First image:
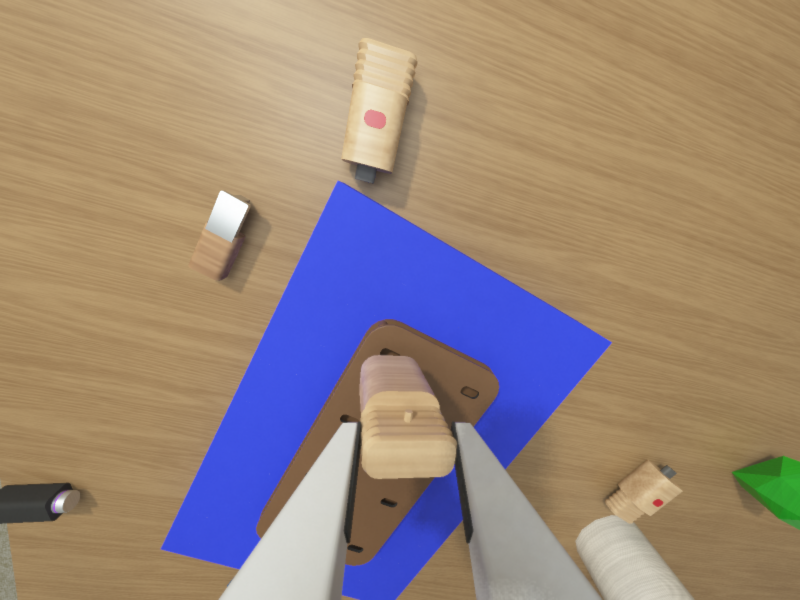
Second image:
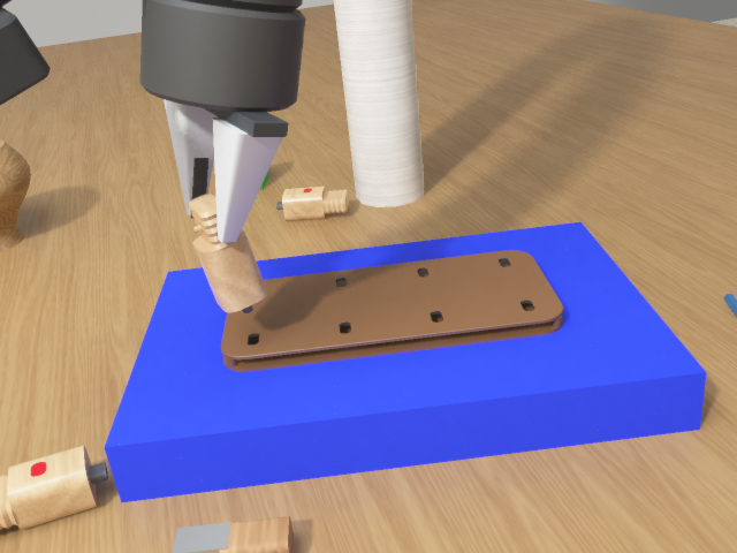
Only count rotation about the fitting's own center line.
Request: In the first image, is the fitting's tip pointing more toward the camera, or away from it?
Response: Away
